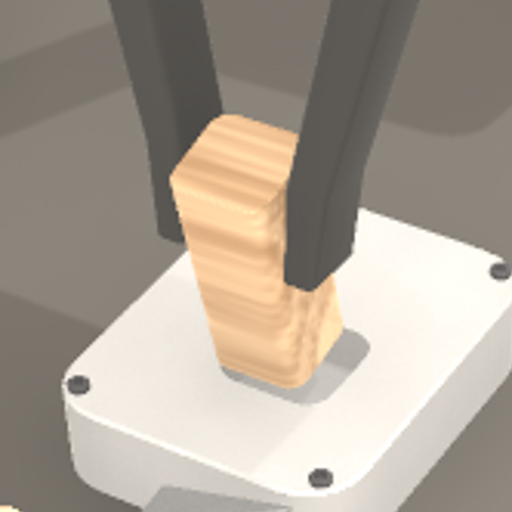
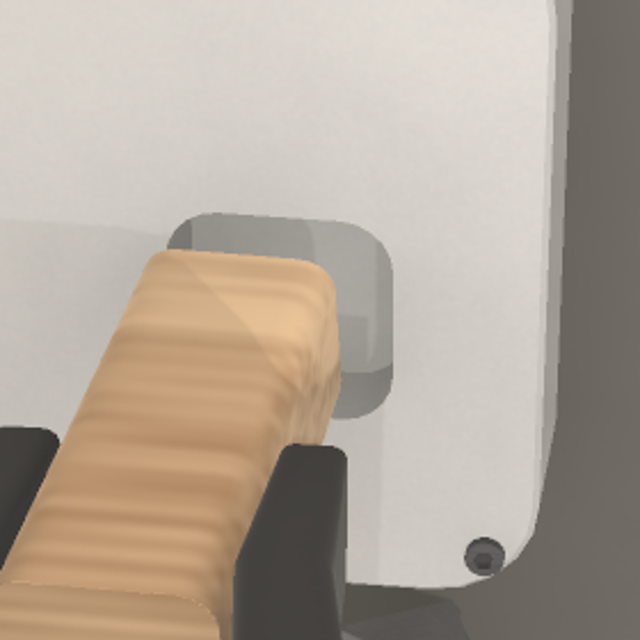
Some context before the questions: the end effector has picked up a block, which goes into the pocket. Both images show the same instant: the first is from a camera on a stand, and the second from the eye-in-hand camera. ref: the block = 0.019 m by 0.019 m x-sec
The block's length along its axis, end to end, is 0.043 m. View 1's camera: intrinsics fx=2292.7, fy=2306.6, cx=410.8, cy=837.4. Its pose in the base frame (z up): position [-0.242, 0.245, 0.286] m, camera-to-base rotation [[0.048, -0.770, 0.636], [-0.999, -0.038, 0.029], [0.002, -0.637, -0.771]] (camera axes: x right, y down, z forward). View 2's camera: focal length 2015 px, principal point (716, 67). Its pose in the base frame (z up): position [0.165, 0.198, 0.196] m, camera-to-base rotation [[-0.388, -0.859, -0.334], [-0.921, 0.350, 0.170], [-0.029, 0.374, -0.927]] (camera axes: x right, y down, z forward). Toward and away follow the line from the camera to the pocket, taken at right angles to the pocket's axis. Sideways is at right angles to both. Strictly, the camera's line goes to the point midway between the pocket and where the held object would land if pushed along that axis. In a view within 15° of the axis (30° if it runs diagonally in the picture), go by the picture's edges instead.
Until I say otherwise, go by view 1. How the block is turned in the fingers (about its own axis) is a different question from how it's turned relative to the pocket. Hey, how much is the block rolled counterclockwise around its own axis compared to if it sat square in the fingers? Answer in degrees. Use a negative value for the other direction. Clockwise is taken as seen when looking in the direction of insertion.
0
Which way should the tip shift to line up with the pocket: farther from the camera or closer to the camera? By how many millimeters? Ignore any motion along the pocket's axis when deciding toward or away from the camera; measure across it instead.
closer, 1.6 mm
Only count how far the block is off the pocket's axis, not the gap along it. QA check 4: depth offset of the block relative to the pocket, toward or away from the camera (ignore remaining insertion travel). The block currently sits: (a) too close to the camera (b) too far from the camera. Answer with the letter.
b
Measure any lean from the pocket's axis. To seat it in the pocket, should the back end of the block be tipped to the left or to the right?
right
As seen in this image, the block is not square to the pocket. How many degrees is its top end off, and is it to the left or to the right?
7 degrees, to the left
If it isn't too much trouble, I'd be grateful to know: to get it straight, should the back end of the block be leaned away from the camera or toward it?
Away
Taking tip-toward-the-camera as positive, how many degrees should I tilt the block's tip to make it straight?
9 degrees
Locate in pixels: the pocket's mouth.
(295, 355)
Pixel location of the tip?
(280, 340)
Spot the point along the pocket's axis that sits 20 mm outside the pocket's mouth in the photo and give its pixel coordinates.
(291, 264)
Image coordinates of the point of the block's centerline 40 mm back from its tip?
(242, 176)
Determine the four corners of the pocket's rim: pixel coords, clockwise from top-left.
(274, 302), (380, 340), (317, 411), (209, 371)
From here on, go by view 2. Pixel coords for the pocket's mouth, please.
(280, 318)
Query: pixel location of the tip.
(244, 328)
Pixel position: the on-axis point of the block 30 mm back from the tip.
(157, 550)
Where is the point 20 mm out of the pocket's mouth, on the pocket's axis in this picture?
(230, 424)
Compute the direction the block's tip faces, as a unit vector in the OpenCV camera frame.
[0.06, -0.54, 0.84]
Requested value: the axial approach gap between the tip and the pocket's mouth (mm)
2.3 mm
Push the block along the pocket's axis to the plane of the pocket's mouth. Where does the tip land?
(250, 317)
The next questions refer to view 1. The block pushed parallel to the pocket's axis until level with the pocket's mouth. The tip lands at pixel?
(280, 350)
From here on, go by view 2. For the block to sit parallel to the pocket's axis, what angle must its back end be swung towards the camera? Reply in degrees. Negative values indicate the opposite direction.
11
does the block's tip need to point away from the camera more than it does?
yes
